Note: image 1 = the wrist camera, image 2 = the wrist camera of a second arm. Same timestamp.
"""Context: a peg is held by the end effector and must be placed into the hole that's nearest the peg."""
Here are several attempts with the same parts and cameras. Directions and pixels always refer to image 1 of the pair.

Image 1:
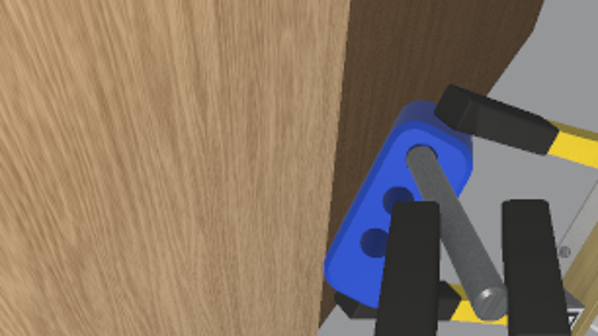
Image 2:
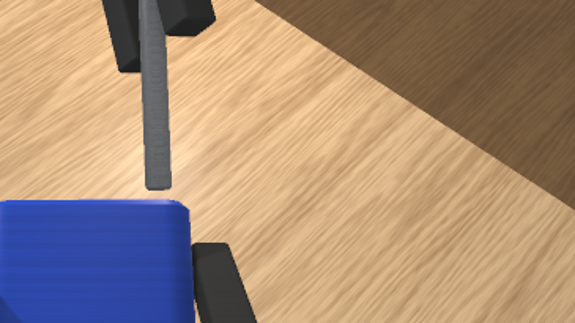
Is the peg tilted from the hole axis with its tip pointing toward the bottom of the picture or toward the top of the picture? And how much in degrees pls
Up, 10°
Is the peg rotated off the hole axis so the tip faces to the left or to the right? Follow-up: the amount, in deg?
Left, 14°
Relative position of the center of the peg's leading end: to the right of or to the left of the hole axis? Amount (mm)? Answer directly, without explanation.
0 mm

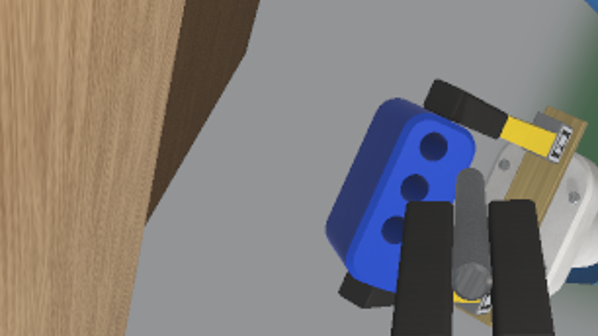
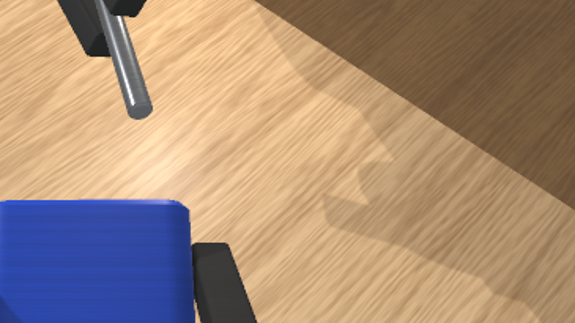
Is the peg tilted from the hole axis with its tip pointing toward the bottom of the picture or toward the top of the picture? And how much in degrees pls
Up, 2°
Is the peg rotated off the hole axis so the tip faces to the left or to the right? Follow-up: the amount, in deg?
Right, 20°
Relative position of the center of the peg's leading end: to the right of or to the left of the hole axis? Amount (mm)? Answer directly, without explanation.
0 mm
